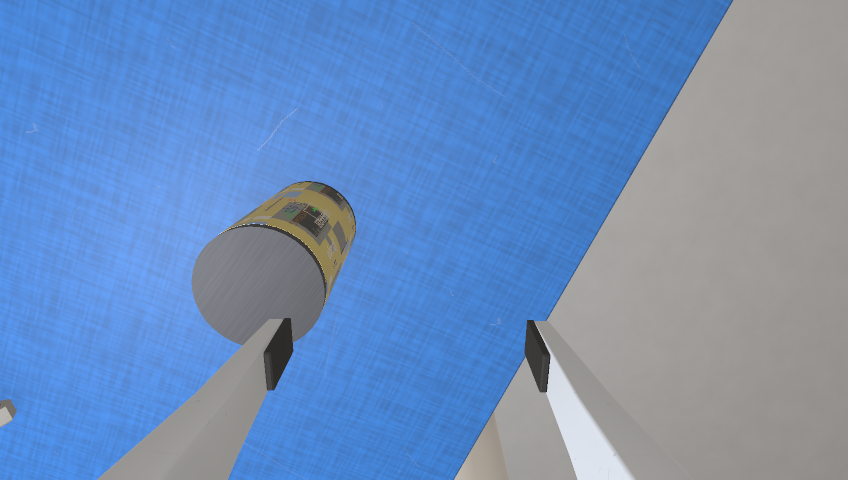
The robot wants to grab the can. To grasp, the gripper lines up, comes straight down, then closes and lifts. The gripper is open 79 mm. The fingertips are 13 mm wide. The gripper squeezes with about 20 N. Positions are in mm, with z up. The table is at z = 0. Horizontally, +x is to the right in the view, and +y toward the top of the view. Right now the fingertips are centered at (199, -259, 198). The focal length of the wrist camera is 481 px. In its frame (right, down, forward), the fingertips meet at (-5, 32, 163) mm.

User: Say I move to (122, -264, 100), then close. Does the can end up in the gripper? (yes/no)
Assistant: yes

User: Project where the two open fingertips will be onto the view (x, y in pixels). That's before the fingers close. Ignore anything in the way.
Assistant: (196, 254) and (344, 256)

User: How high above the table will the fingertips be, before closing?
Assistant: 100 mm
